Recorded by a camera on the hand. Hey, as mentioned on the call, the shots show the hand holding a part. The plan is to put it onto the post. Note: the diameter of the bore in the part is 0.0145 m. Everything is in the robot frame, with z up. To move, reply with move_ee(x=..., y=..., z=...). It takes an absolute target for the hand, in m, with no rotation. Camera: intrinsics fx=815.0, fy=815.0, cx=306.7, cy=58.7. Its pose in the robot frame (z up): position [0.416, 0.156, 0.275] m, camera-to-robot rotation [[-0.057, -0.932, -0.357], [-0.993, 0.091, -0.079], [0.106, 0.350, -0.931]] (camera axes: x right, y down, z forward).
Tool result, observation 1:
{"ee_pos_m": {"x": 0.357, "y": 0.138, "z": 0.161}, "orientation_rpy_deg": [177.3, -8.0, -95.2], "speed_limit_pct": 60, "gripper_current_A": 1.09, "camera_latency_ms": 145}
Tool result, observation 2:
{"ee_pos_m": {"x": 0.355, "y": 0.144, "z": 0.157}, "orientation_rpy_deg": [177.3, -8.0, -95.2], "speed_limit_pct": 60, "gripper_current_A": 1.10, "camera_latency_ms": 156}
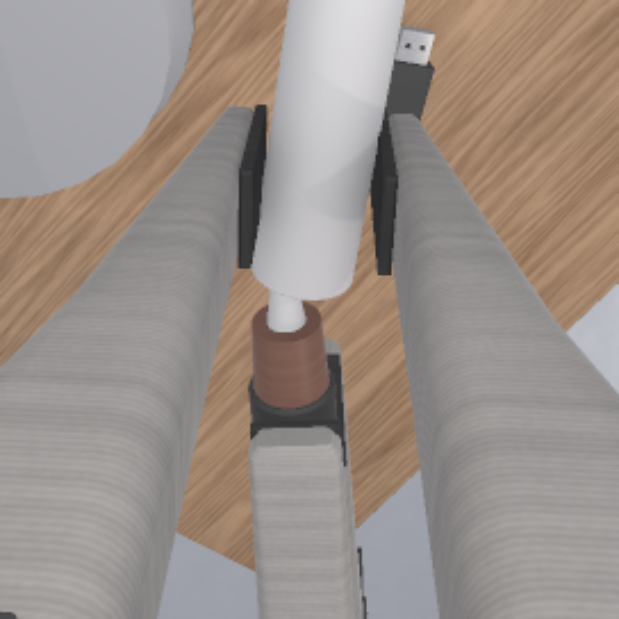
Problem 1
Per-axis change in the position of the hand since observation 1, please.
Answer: {"x": -0.002, "y": 0.006, "z": -0.004}
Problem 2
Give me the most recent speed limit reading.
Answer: 60%
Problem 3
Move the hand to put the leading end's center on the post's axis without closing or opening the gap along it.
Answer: move_ee(x=0.355, y=0.147, z=0.154)
